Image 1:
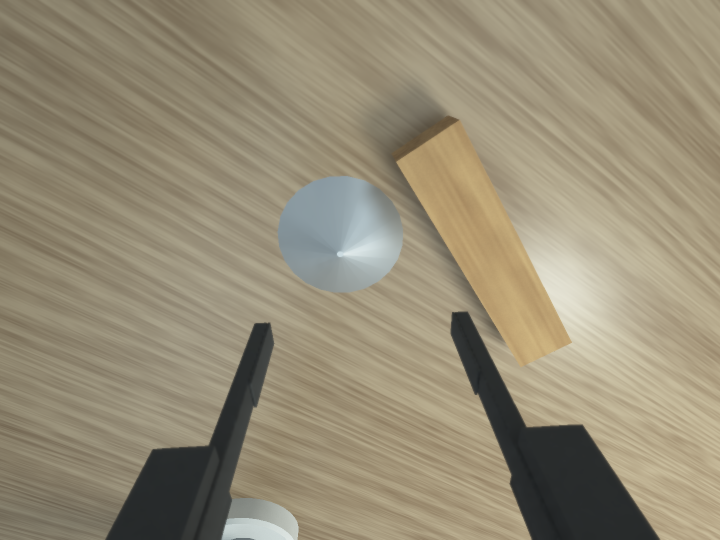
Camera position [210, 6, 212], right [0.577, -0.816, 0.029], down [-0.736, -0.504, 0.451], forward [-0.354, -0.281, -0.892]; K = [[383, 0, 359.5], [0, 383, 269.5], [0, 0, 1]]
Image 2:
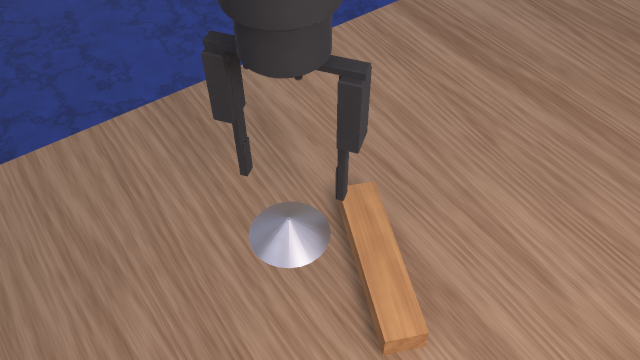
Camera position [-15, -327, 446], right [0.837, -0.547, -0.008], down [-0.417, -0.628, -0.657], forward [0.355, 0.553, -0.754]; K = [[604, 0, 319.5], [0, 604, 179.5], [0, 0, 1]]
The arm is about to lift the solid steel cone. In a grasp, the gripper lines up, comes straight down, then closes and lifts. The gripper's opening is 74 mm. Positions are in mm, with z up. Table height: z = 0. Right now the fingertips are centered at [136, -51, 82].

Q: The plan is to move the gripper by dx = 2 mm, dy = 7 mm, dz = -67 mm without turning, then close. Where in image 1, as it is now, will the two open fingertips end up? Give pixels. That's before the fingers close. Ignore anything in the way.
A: [284, 253] and [415, 246]

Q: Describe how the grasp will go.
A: It slips out of the fingers as they lift.

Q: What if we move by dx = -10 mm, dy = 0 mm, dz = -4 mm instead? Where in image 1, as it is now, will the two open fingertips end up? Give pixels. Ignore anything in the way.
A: [262, 343] and [433, 334]

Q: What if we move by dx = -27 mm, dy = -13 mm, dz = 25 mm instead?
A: [257, 434] and [446, 423]

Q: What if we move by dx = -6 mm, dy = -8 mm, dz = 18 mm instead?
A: [274, 379] and [467, 368]

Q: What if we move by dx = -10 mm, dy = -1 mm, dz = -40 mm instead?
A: [277, 300] and [420, 292]

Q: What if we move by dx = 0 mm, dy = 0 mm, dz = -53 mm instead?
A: [289, 274] and [427, 266]

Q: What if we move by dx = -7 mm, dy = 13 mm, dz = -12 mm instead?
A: [242, 313] and [411, 303]

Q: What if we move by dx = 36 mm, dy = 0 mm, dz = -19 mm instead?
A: [322, 248] and [495, 238]
